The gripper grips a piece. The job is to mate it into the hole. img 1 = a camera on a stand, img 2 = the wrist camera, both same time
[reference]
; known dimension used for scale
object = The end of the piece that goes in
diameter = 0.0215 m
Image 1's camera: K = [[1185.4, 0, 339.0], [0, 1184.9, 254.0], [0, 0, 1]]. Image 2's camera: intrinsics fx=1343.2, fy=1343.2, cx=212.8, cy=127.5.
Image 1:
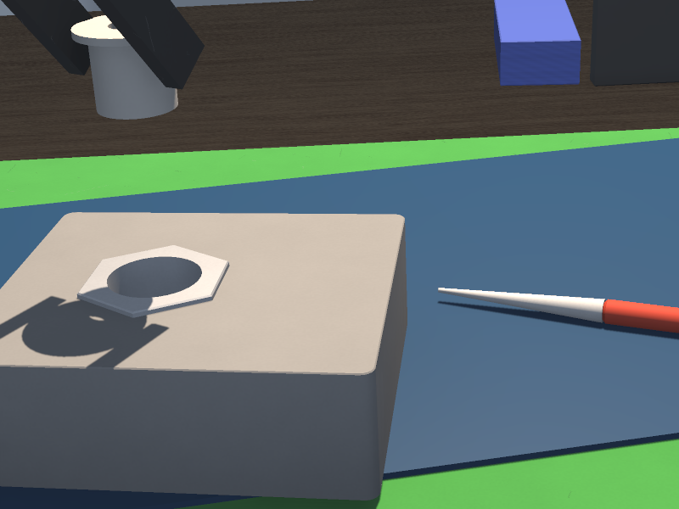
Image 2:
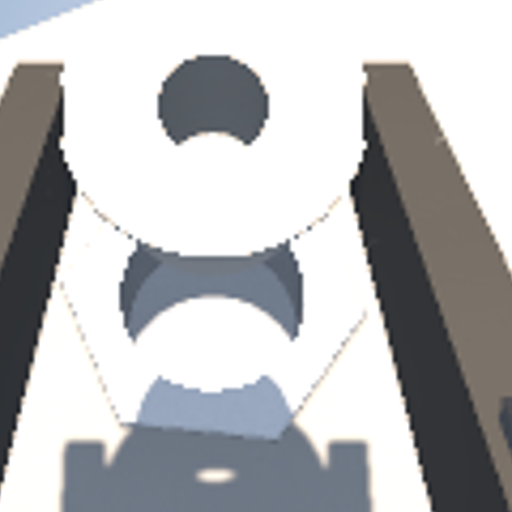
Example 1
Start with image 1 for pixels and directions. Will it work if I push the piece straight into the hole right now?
Yes. It's lined up and straight, so guide it straight in.
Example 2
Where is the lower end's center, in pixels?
[137, 106]
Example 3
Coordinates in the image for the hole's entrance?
[154, 276]
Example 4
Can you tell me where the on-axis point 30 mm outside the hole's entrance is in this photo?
[142, 177]
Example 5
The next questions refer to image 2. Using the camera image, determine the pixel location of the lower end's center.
[212, 178]
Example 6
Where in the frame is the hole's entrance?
[212, 295]
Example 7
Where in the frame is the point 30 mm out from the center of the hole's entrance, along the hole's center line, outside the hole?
[212, 240]
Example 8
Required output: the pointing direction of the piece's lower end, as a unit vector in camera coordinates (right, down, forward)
[0.00, 0.34, 0.94]
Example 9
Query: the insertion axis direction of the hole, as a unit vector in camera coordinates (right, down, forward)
[0.00, 0.34, 0.94]
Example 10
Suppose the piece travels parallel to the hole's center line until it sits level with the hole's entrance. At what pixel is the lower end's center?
[212, 284]
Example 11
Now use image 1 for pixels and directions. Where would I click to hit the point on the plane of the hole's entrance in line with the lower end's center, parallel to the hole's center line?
[158, 274]
